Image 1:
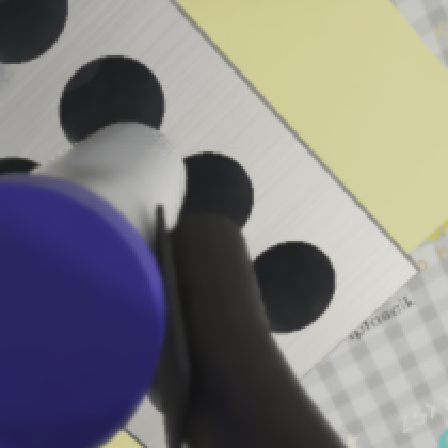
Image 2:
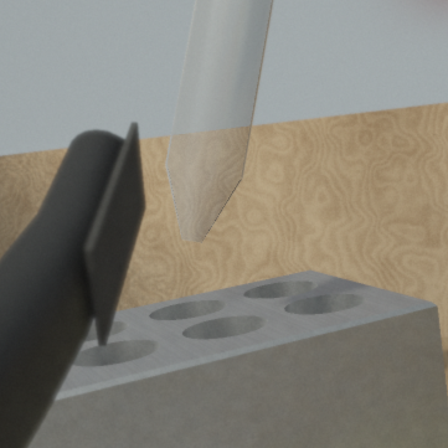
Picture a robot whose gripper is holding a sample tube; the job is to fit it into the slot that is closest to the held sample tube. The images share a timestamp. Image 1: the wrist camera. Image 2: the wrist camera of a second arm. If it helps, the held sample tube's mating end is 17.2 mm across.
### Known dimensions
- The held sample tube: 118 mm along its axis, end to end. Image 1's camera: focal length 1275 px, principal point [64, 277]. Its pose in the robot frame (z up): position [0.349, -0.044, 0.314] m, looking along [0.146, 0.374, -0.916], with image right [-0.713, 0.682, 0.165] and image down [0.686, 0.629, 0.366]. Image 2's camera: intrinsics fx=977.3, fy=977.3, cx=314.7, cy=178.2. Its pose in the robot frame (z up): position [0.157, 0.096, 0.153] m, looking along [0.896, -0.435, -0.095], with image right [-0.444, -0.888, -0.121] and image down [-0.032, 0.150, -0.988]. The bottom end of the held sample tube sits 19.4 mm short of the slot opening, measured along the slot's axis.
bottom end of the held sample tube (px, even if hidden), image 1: [135, 170]
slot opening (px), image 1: [112, 109]
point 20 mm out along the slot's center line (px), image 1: [137, 140]
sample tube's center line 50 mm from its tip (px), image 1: [105, 209]
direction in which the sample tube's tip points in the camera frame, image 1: [0.13, -0.18, 0.98]
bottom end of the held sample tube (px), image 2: [191, 241]
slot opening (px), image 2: [225, 327]
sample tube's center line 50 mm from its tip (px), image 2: [231, 20]
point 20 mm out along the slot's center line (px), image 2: [213, 236]
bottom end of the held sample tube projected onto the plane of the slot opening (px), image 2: [203, 327]
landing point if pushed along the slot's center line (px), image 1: [111, 138]
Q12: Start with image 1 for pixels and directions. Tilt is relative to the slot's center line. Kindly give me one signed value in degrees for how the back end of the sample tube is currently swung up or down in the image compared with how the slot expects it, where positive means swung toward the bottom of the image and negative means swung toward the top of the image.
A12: -12°
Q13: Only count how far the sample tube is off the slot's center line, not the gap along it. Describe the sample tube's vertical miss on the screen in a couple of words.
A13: Too far down
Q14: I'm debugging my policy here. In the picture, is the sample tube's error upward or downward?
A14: Downward
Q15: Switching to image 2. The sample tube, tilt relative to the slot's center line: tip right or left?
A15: left
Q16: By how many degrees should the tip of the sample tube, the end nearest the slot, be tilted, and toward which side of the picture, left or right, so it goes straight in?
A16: 18° to the right
